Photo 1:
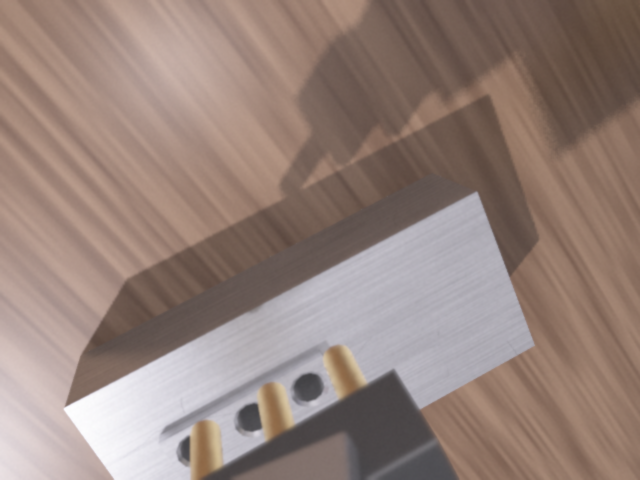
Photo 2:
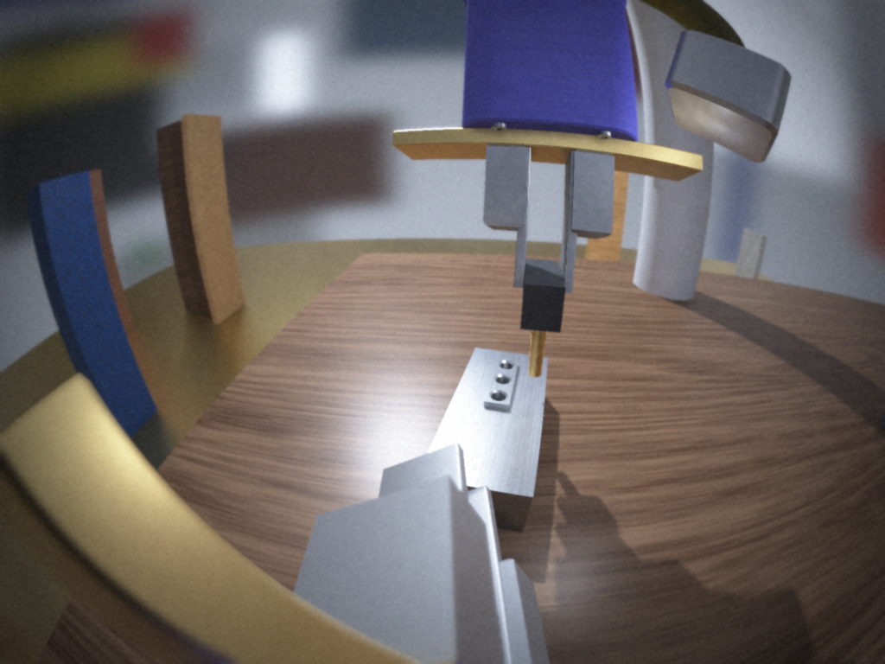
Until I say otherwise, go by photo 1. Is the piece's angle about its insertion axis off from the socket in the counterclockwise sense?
Yes.

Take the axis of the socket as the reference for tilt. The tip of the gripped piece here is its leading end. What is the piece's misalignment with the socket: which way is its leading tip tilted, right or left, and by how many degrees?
Right, 2 degrees

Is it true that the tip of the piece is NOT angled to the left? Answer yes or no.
yes

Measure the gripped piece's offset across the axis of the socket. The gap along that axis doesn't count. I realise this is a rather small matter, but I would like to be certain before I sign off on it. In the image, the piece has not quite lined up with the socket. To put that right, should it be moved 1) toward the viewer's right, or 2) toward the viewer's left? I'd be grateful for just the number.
2

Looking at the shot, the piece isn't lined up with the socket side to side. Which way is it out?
Right

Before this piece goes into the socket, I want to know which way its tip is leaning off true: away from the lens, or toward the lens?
Toward the lens

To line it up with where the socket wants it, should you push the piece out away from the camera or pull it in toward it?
Push out

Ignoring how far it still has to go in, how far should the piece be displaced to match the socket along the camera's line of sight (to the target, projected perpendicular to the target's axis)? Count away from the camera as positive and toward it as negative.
+13.7 mm
